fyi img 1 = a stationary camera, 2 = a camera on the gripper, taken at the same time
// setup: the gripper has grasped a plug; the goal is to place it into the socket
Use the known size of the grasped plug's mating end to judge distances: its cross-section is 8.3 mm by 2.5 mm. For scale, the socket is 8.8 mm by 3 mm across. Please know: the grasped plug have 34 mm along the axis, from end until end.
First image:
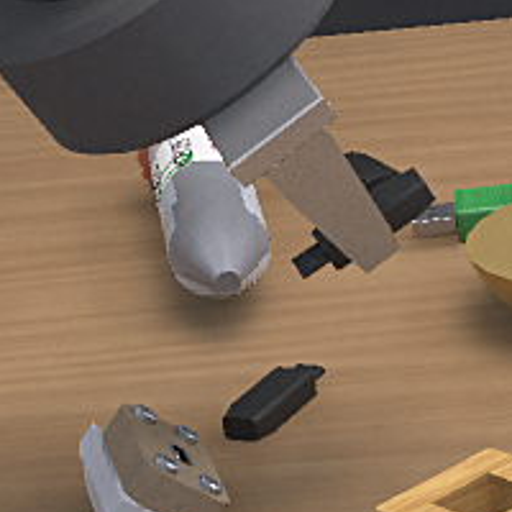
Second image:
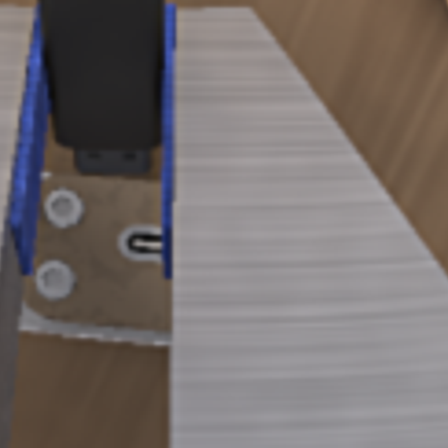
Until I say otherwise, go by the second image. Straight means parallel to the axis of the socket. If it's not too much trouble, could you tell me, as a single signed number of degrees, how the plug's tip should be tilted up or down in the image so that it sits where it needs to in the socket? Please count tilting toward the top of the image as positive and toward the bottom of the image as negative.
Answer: +25°

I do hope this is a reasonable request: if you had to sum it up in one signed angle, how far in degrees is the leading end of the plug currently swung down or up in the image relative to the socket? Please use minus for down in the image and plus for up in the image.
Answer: -25°

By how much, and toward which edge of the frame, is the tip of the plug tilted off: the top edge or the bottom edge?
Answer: 25° toward the bottom edge

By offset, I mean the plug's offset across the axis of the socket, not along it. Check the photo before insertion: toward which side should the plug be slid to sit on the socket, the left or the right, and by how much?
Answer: The right, 1 mm

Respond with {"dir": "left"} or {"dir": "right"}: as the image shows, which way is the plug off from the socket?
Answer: {"dir": "left"}

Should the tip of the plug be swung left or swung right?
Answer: It should be swung right.

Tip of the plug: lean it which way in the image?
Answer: Right
